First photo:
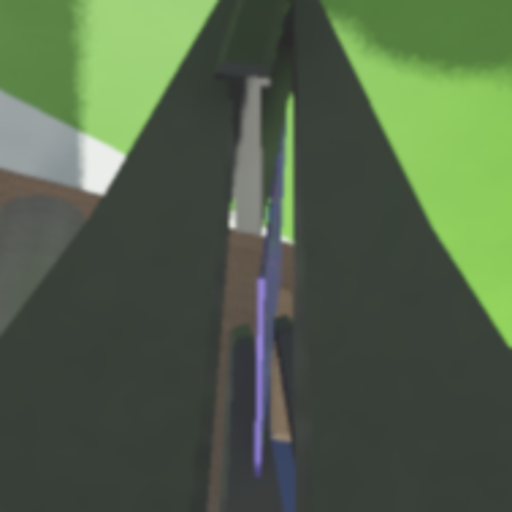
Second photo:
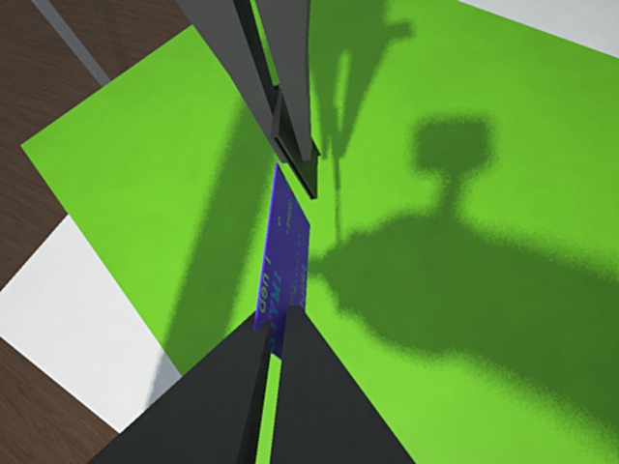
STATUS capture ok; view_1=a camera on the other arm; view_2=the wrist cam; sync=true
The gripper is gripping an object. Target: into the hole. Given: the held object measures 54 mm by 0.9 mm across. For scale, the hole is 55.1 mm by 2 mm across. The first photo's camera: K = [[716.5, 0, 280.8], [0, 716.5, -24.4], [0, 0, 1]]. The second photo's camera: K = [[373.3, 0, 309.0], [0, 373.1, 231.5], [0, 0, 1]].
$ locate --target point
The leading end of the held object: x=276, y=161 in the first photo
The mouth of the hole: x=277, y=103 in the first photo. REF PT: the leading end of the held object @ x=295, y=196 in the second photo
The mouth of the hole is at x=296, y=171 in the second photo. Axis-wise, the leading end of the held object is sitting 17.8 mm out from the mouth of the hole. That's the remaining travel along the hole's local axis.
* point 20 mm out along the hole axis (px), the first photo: x=276, y=168
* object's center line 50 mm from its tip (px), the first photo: x=271, y=297
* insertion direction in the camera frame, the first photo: [0.01, -0.79, -0.61]
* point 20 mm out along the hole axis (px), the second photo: x=294, y=200
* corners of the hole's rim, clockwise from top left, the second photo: x=273, y=138, x=277, y=137, x=314, y=197, x=311, y=198
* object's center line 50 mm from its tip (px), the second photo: x=287, y=280
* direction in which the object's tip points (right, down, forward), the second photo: [0.05, -0.83, 0.55]
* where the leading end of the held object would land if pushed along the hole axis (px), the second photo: x=296, y=171
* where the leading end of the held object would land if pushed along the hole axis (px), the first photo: x=276, y=103

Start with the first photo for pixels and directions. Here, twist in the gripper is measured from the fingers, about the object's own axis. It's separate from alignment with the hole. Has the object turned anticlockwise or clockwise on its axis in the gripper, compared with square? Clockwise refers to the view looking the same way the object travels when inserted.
anticlockwise

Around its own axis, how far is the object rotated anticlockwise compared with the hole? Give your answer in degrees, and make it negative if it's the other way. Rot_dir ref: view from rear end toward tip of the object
-4

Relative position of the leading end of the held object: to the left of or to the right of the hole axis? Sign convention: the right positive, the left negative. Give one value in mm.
0.0

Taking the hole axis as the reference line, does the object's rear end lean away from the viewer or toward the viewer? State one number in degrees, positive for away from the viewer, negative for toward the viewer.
-3

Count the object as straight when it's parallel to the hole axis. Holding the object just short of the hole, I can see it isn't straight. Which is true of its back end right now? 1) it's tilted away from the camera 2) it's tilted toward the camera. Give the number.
2

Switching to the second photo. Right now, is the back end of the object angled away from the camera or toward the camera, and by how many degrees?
Toward the camera, 3 degrees

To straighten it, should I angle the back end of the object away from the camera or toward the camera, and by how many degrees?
Away from the camera, 3 degrees
